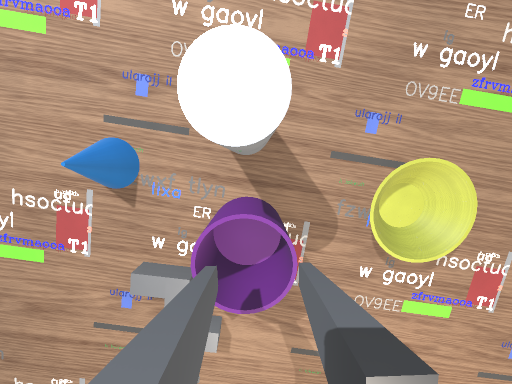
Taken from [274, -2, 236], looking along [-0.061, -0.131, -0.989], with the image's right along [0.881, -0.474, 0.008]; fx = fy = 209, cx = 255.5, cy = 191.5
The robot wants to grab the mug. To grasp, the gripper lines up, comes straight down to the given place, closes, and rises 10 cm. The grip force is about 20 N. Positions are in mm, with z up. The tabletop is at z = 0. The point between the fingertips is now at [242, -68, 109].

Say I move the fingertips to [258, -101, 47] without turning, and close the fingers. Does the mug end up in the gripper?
Yes.
